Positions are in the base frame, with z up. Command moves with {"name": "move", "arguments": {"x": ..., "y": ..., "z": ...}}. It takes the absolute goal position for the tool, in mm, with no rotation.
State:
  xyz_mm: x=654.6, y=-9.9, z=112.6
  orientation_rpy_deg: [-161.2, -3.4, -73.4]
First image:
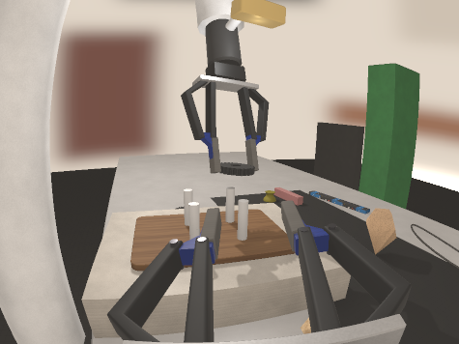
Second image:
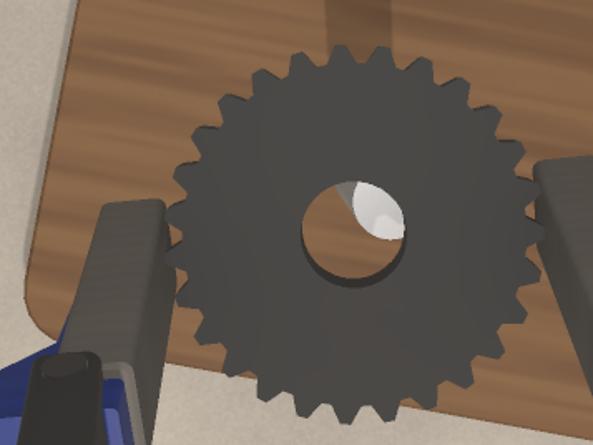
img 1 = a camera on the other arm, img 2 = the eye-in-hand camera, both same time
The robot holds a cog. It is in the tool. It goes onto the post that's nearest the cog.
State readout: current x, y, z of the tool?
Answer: x=654.6, y=-9.9, z=112.6
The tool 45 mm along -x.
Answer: {"name": "move", "arguments": {"x": 609.6, "y": -9.9, "z": 112.6}}
